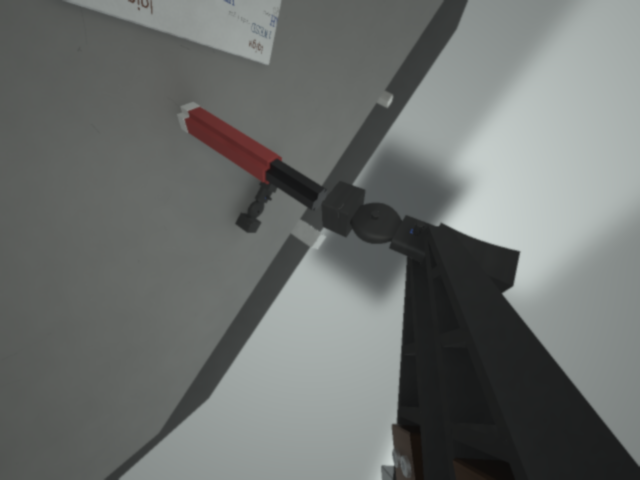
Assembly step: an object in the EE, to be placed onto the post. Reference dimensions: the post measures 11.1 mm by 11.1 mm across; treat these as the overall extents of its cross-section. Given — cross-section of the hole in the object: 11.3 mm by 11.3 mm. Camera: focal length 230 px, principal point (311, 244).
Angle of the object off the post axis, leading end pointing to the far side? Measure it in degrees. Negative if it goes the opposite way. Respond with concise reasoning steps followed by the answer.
If it were straight, the object would be seen about 76° from end-on
It's seen about 69° from end-on
Its rear end leans 76 - 69 = 7° to the near side, so its leading end points to the far side
Final answer: +7

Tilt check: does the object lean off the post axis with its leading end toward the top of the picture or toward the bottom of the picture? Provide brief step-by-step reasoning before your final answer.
Leading end at (331, 204)
50 mm back along its center line: (447, 251)
If it were straight, that would be at (432, 269)
The difference has a component of 22.1 px toward the top of the picture
At about 2.66 px/mm, that's 22.1 / 2.66 = 8.3 mm
Its rear end leans asin(8.3 / 50) = 10° that way, so its leading end points toward the bottom of the picture
Final answer: Down

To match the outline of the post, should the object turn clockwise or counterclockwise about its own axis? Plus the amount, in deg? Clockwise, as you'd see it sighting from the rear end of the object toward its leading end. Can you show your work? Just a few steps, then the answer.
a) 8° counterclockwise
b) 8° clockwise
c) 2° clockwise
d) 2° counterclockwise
Across its leading end, its midline runs from (321, 216) to (339, 193)
Matched to the post, that would run from (321, 214) to (339, 194)
So it's rolled about 8° counterclockwise
Final answer: b
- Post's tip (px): (319, 200)
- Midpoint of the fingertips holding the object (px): (426, 240)
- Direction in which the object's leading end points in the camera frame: [-0.84, -0.41, 0.36]
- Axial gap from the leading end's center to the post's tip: 5.3 mm
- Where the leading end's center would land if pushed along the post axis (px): (321, 198)
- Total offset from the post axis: 1.4 mm
